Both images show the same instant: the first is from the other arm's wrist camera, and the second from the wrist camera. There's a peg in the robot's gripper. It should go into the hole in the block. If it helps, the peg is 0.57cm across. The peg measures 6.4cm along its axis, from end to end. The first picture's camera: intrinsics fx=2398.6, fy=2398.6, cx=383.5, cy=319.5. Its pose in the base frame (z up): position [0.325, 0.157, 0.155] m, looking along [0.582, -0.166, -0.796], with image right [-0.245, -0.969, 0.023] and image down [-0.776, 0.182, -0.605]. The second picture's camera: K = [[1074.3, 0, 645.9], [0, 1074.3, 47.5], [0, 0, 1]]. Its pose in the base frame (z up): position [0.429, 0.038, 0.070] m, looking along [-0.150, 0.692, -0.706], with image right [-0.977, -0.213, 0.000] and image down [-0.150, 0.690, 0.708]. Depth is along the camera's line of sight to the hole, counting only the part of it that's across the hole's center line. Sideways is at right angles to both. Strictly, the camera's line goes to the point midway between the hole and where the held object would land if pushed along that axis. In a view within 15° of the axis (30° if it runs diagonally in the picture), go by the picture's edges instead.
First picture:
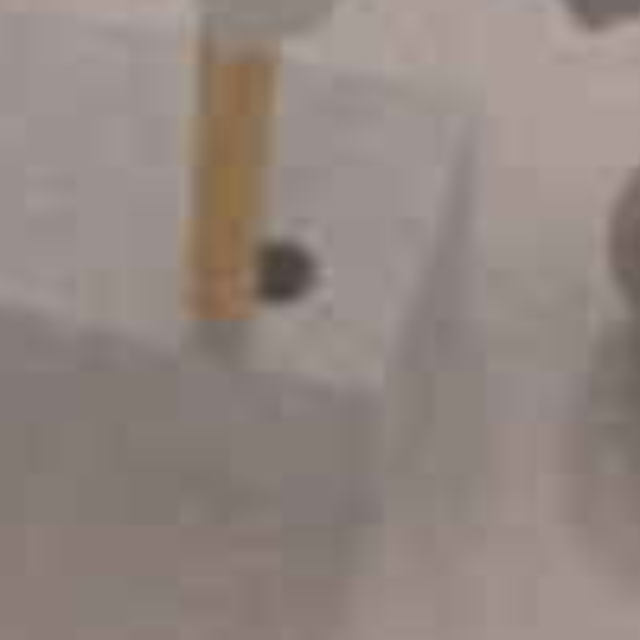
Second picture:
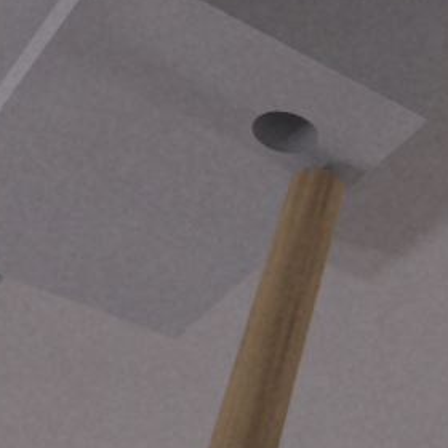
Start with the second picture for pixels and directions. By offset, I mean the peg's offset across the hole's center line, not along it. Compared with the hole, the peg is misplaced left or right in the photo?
Right
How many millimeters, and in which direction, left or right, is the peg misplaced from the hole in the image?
5 mm, right
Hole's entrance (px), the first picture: (275, 271)
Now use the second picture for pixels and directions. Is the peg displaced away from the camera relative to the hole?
Yes
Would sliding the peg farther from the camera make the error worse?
Yes
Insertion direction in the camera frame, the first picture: [-0.02, 0.60, 0.80]
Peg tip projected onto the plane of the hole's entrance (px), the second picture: (321, 168)
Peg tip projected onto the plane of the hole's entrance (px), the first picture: (222, 317)
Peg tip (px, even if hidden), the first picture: (221, 303)
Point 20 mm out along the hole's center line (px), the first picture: (272, 111)
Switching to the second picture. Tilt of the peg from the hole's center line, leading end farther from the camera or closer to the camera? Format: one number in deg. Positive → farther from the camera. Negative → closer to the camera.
4
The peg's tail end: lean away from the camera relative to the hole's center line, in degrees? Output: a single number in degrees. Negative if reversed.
-4
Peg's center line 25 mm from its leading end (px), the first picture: (234, 95)
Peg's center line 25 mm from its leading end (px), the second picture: (260, 388)
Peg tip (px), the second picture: (318, 182)
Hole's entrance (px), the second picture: (285, 133)
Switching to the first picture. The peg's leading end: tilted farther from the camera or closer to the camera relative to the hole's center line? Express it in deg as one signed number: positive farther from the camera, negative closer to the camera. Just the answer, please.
-1
